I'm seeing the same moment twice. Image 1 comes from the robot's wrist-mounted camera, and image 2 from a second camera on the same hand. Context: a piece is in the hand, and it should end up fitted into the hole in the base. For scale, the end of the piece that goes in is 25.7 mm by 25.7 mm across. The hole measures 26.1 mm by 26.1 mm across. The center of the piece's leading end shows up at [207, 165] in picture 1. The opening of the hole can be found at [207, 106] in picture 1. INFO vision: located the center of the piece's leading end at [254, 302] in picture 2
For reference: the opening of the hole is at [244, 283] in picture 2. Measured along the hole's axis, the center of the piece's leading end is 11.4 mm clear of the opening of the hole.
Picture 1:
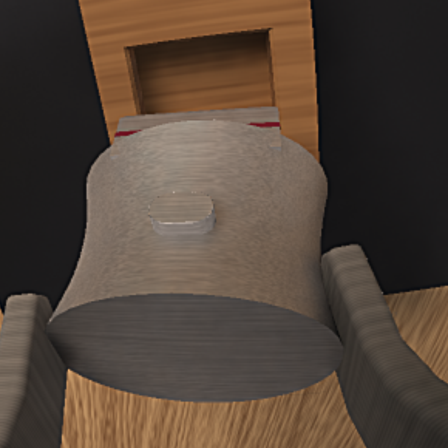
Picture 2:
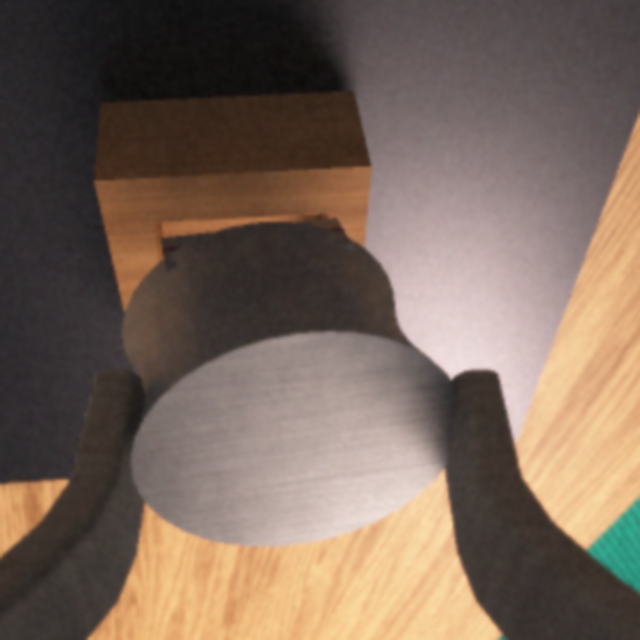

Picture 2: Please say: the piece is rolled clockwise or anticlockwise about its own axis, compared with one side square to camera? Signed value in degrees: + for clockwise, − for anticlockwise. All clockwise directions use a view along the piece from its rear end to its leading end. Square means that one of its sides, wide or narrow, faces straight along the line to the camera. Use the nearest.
+12
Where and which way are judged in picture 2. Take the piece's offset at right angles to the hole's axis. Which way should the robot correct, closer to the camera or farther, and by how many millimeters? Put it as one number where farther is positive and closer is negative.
+7 mm
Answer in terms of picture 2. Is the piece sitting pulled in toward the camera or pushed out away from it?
Pulled in toward the camera, 7 mm.
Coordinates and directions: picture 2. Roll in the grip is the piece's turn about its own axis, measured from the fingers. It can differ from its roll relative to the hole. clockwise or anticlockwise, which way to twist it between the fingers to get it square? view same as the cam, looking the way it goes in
clockwise
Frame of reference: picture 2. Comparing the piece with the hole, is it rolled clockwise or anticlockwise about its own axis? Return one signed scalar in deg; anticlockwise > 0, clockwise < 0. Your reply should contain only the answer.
0
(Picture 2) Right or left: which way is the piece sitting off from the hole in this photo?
right
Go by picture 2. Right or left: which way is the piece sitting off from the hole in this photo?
right
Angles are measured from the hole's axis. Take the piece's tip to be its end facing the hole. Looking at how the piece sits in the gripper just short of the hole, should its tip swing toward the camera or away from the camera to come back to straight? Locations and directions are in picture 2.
Its tip should swing 15° toward the camera.
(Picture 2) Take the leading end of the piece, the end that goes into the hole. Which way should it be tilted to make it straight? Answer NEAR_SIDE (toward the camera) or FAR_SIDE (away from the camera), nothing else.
NEAR_SIDE
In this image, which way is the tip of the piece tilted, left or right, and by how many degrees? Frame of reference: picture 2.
Left, 6 degrees
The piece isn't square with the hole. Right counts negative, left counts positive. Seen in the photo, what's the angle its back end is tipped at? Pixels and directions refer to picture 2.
-6°
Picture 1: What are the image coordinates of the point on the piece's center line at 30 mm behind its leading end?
[194, 312]
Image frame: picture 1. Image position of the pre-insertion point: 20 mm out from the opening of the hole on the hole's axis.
[211, 153]
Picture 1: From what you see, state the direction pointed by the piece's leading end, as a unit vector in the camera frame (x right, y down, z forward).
[0.17, -0.72, 0.67]
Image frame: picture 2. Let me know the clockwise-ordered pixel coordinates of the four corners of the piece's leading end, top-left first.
[165, 237], [330, 218], [331, 358], [185, 378]
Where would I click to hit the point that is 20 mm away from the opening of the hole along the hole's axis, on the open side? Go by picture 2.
[251, 372]
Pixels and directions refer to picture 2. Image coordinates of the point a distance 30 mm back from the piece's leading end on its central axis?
[290, 414]
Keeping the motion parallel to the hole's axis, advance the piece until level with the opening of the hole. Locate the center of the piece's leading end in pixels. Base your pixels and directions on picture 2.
[250, 252]
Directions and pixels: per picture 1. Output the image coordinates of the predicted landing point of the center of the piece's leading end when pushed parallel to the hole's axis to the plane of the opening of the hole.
[206, 138]
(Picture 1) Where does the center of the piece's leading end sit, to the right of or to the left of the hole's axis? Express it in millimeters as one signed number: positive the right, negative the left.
-1
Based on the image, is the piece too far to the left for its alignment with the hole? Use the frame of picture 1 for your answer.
Yes
